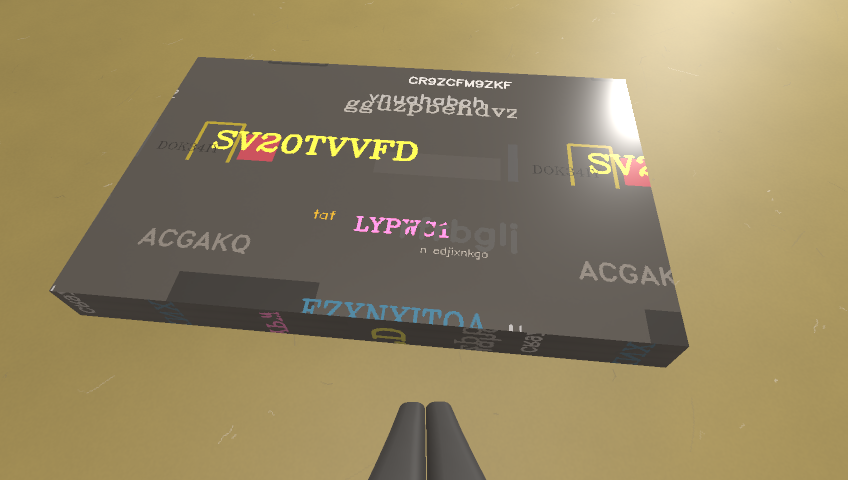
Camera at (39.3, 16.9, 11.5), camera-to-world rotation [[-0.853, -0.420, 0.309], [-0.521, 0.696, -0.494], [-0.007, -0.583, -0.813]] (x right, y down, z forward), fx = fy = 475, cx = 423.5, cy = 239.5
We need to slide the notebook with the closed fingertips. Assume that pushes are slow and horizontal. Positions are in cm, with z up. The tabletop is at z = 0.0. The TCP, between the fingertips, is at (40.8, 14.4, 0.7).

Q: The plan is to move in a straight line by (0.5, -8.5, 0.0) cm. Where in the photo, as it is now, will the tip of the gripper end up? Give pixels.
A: (554, 167)

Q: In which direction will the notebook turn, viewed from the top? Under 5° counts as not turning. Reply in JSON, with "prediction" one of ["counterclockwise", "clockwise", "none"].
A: {"prediction": "counterclockwise"}
